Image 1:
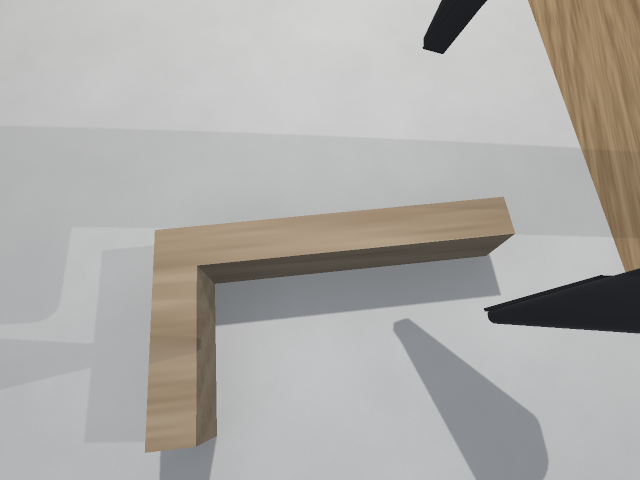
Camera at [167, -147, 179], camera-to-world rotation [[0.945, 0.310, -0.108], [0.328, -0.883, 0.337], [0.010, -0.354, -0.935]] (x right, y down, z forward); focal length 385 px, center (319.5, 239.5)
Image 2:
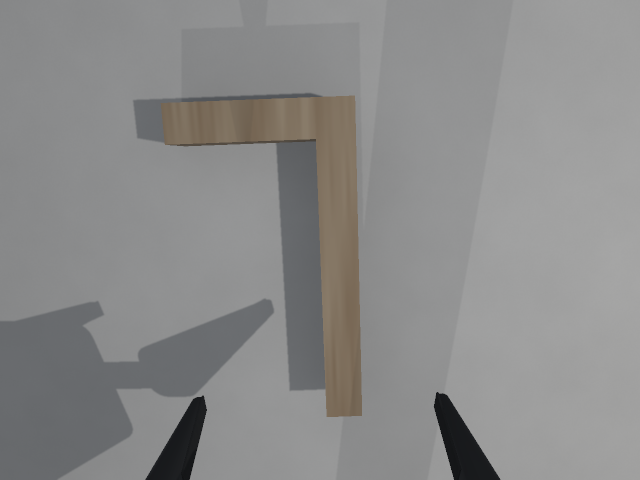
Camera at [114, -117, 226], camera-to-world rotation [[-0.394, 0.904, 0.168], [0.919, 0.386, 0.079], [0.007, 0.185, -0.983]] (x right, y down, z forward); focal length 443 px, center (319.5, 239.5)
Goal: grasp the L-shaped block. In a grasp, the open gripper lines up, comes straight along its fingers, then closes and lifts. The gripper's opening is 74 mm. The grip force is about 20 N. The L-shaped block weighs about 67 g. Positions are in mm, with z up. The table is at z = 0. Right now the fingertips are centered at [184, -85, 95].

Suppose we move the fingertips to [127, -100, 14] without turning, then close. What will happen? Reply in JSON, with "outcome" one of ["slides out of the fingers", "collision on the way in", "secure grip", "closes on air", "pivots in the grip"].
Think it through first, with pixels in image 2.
Open fingertips: [260, 198] and [415, 196]
Their height above the table: 14 mm
Way in: clear.
The fingers overlap it by 18 mm from their tips.
Width at the pads: 16 mm
Once gripped, the pads press on it head-on.
Weight: about 67 g
Center of mass: [310, 220]
The pads can hold that.
Answer: {"outcome": "secure grip"}
